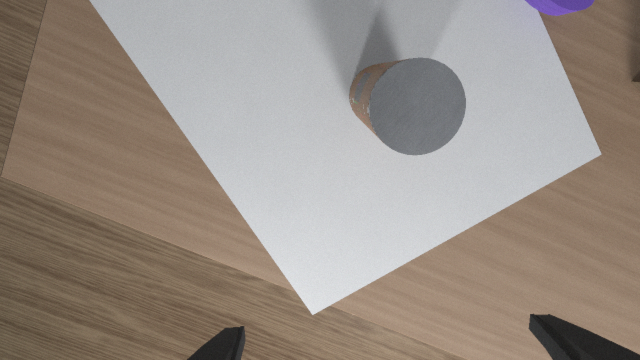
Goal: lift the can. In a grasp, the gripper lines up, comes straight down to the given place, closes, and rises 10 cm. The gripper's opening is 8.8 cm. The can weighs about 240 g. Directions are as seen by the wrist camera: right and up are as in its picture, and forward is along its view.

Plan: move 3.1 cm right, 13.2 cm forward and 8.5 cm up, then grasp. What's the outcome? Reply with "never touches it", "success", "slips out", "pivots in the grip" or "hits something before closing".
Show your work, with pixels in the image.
Open fingertips: [332, 121] and [470, 116]
Their height above the table: 10.0 cm
Way in: clear.
The fingers overlap it by 3.4 cm from their tips.
Width at the pads: 5.0 cm
Once gripped, the pads press on it about 10° from head-on.
Weight: about 240 g
Center of mass: [394, 100], 1.0 cm horizontally from the middle of where it's gripped
The pads can hold that.
Answer: success
